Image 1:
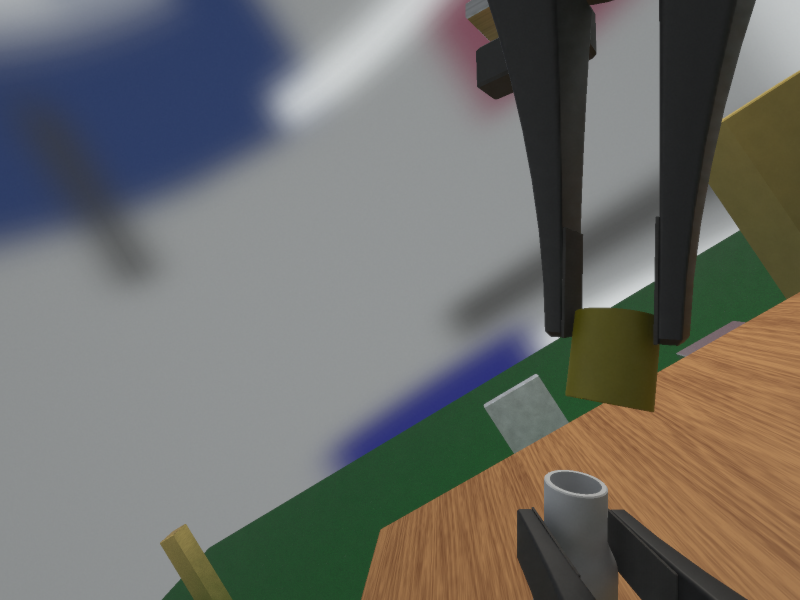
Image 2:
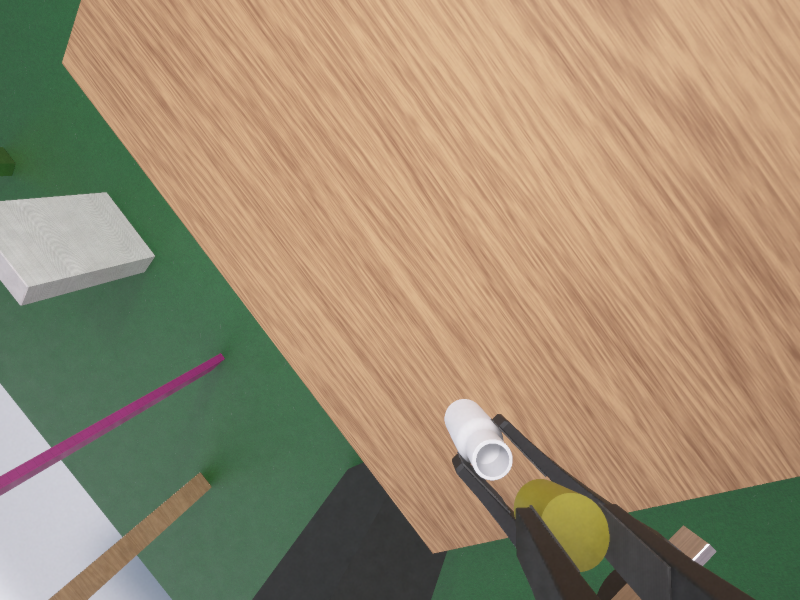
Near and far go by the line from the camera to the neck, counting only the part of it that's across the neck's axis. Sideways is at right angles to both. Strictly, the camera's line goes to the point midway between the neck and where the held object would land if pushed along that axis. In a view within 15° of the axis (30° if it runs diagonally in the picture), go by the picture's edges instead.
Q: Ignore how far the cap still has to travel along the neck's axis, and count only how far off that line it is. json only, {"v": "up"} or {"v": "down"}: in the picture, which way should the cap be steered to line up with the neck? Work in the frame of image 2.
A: {"v": "up"}

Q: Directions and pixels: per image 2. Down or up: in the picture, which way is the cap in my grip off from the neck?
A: down

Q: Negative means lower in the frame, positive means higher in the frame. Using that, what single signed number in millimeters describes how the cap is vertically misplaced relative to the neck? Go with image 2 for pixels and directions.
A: -8.4 mm

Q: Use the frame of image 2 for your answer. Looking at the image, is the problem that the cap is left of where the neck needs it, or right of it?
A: It's right of it.

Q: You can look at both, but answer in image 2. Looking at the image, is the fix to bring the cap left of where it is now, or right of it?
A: The fix is to bring it left.

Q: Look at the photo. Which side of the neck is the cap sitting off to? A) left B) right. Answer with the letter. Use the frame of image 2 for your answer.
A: B

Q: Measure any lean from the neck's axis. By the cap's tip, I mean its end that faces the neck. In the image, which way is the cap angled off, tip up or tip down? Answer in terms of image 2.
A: Tip down

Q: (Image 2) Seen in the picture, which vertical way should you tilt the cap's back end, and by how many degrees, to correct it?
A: Down, 14.1°

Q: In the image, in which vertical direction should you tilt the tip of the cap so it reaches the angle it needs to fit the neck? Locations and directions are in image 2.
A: Up
